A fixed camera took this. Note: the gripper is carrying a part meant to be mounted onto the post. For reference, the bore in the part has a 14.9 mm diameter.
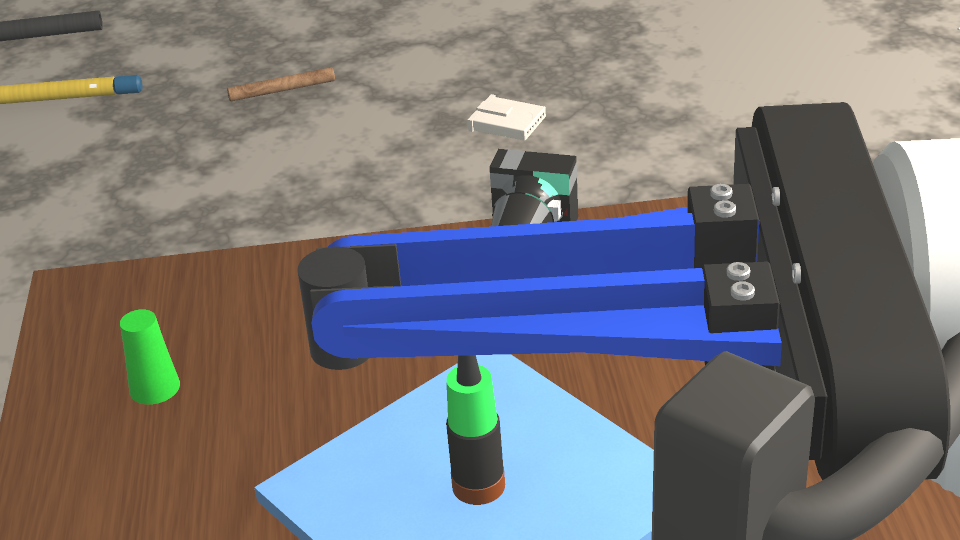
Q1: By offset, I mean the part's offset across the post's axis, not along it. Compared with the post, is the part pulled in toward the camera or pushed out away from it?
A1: Pulled in
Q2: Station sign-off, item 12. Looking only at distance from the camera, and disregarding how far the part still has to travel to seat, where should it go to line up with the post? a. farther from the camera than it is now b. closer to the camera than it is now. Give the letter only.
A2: a
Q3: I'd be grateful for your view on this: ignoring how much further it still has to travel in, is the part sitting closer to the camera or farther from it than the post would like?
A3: closer
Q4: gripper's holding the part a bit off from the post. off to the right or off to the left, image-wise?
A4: to the left
